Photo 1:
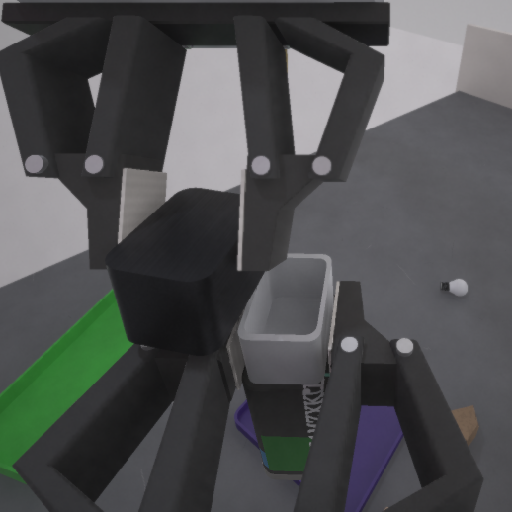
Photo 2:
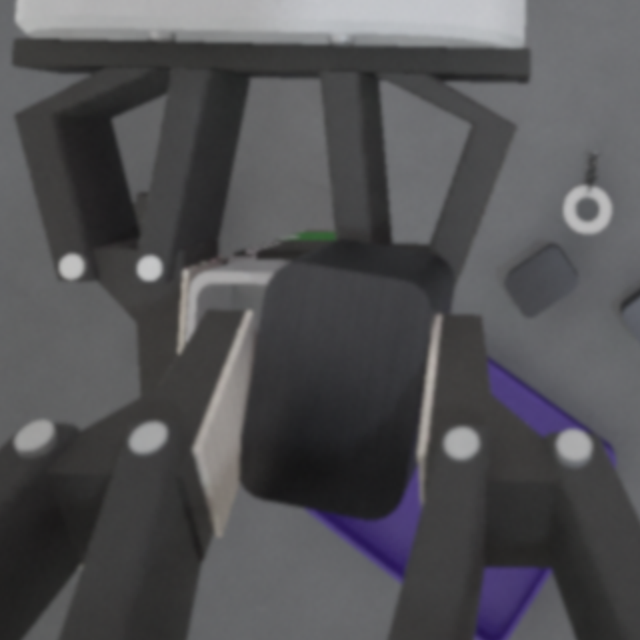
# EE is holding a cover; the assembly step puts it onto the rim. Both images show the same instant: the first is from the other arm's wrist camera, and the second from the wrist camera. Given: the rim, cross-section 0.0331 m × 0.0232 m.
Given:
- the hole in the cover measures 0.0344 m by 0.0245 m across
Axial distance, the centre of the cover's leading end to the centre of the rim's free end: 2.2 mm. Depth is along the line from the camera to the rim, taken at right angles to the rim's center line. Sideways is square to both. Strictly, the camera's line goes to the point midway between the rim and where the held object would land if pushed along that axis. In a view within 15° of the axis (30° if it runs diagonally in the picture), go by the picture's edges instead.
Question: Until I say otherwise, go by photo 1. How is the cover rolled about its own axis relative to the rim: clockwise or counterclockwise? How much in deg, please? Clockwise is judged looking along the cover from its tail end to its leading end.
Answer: clockwise, 8°
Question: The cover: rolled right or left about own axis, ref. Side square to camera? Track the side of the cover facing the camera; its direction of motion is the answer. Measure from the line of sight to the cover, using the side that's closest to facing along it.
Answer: left
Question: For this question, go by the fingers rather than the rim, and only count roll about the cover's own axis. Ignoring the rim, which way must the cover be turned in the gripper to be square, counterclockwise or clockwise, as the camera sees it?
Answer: It must be turned counterclockwise in the gripper.
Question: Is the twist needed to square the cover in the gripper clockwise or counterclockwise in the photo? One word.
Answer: counterclockwise
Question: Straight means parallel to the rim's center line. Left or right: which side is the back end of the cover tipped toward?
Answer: Right
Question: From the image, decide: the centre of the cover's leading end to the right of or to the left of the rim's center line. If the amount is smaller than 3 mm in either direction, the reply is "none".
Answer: left
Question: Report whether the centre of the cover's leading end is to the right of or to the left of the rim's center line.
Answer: left
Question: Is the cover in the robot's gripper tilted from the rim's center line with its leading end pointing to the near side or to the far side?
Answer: near side
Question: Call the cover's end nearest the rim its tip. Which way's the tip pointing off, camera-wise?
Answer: Toward the camera.
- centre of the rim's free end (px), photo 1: (289, 292)
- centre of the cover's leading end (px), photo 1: (203, 296)
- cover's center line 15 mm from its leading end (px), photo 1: (197, 257)
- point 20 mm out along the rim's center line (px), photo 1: (282, 243)
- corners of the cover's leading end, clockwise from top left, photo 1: (194, 249), (270, 262), (215, 360), (116, 341)
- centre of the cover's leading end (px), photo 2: (373, 344)
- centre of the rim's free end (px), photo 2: (246, 362)
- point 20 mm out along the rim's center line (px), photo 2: (205, 391)
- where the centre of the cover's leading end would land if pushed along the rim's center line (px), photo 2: (375, 342)
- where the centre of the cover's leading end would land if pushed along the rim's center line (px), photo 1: (204, 301)
